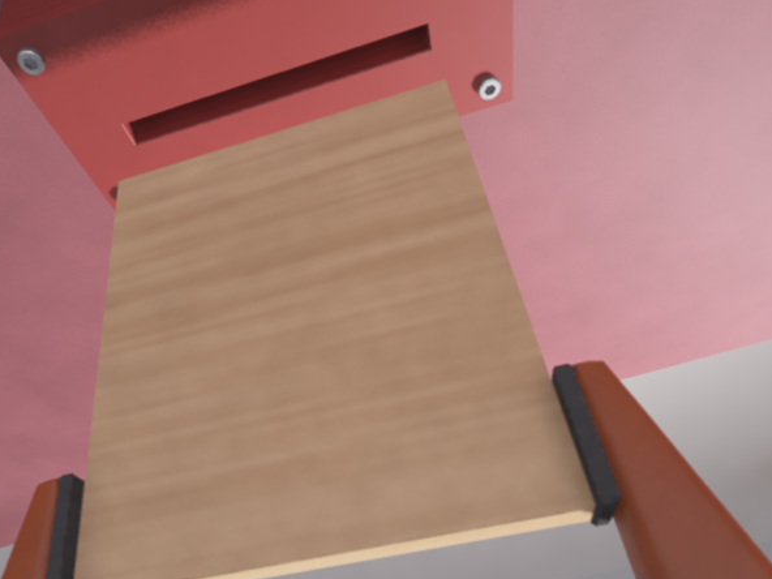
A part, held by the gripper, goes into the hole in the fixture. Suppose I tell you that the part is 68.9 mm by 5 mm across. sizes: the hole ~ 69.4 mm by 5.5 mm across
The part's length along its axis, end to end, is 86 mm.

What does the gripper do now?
It's lined up and straight, so guide it straight in.
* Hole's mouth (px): (272, 88)
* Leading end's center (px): (277, 142)
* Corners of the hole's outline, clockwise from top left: (122, 124), (427, 24), (430, 49), (135, 144)
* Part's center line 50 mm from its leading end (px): (296, 339)
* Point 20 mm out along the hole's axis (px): (277, 146)
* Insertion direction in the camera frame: [-0.10, -0.85, 0.52]
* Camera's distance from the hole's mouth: 15.0 cm
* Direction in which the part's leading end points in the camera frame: [-0.10, -0.85, 0.52]
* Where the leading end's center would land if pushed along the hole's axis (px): (272, 89)
